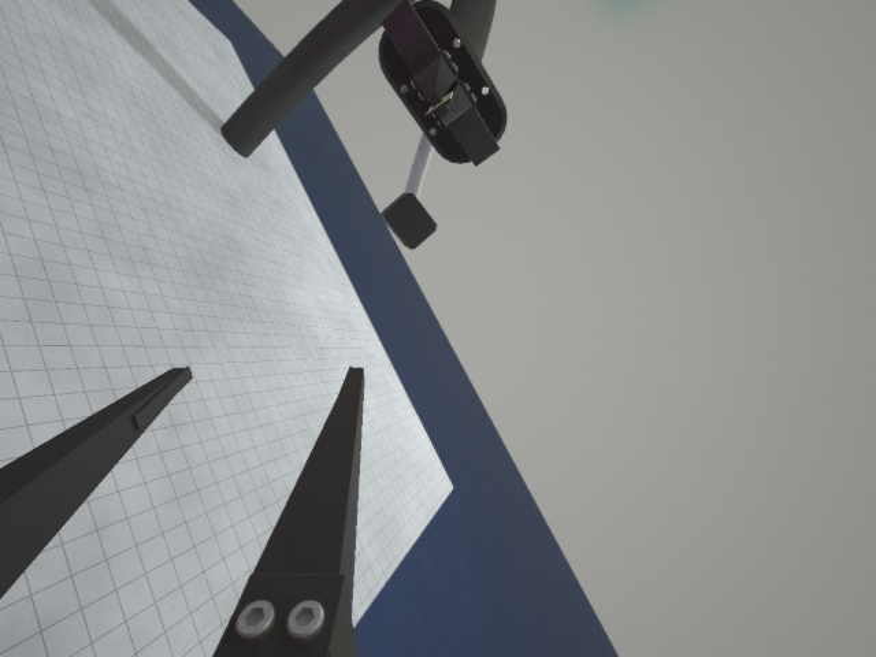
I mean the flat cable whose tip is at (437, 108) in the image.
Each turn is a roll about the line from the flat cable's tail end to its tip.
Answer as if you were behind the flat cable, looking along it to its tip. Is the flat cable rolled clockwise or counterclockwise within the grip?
Counterclockwise
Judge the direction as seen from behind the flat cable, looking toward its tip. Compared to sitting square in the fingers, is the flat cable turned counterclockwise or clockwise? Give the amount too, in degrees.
4° counterclockwise
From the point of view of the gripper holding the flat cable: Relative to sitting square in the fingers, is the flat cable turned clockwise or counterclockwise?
Counterclockwise
